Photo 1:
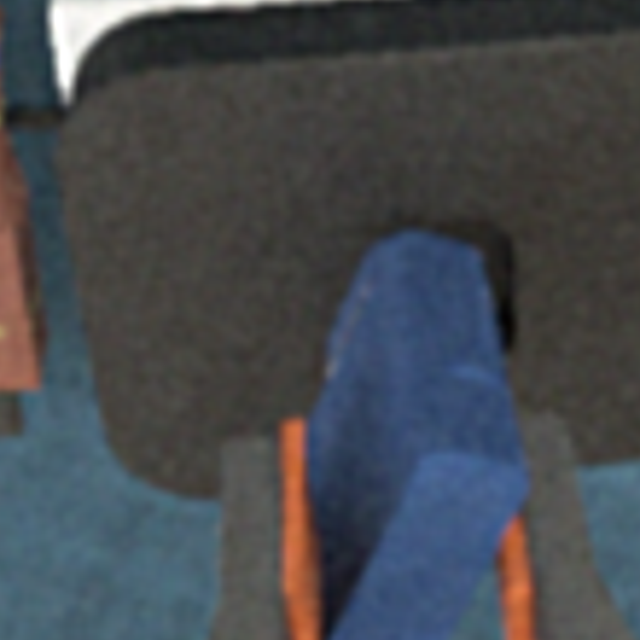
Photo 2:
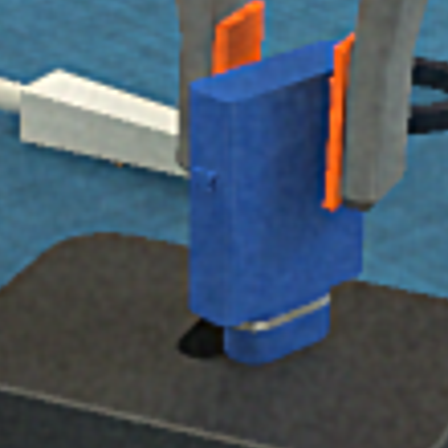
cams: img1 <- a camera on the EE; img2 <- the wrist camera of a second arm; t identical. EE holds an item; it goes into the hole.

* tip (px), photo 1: (385, 304)
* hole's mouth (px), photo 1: (468, 296)
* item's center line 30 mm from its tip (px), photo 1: (413, 524)
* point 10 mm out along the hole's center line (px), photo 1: (479, 362)
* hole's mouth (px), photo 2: (223, 331)
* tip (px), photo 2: (276, 341)
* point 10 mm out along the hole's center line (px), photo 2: (224, 259)
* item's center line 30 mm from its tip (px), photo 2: (280, 119)
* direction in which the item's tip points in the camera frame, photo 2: [-0.02, 0.92, 0.39]
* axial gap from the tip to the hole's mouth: 0 mm
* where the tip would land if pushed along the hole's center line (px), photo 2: (276, 342)
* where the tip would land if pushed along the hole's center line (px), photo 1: (384, 303)
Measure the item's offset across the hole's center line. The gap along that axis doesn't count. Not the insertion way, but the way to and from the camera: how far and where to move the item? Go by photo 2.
3 mm farther from the camera
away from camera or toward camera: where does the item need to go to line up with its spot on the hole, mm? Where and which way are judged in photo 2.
away from camera, 3 mm
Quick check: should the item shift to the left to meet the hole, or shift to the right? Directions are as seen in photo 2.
It should shift to the left.
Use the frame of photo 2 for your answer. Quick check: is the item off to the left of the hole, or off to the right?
It's off to the right.
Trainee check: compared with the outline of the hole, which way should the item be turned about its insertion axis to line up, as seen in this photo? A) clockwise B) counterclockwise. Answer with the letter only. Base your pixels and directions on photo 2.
B
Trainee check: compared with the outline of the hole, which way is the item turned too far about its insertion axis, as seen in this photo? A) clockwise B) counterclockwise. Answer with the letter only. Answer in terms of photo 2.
A
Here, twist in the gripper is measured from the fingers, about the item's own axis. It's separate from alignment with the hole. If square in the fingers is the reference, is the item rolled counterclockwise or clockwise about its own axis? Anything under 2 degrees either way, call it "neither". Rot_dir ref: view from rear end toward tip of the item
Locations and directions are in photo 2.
clockwise
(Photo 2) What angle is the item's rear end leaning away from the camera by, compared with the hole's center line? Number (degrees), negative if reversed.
-0.1
